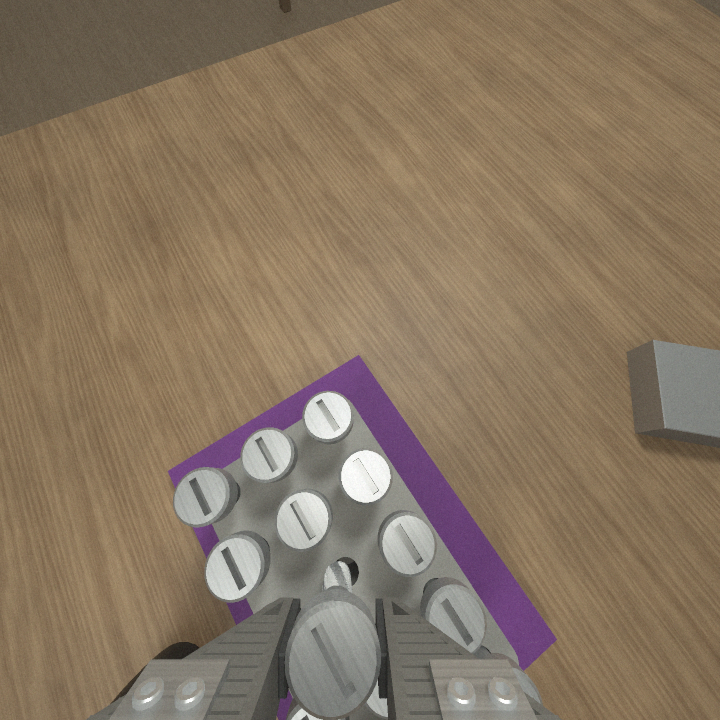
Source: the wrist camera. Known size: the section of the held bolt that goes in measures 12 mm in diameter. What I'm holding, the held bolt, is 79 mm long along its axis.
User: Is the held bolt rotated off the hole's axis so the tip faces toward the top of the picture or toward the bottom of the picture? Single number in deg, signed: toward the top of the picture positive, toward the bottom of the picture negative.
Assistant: -1

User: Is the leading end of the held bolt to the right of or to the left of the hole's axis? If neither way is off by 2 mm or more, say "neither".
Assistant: Left

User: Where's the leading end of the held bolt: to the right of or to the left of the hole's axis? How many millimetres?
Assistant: 3 mm left

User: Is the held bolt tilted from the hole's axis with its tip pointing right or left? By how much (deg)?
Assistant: 2° left

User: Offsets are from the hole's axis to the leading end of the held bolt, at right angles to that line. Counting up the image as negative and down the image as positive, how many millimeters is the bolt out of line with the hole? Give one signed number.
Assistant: +1 mm

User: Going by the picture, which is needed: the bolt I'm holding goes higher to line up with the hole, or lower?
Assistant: higher
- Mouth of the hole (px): (345, 572)
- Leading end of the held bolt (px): (337, 575)
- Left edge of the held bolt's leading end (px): (325, 575)
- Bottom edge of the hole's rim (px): (345, 588)
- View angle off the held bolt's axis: 12°
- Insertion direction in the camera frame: [-0.02, 0.34, 0.94]
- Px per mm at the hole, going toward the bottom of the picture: 2.5
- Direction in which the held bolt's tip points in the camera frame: [-0.05, 0.35, 0.94]

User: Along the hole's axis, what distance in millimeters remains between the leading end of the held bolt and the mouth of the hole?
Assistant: Can't tell exactly when looking along the axis: about 0 to 19 mm. A look from the side would settle it.
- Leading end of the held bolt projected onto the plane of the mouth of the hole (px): (338, 574)
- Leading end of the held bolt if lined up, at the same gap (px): (345, 574)
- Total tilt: 2°
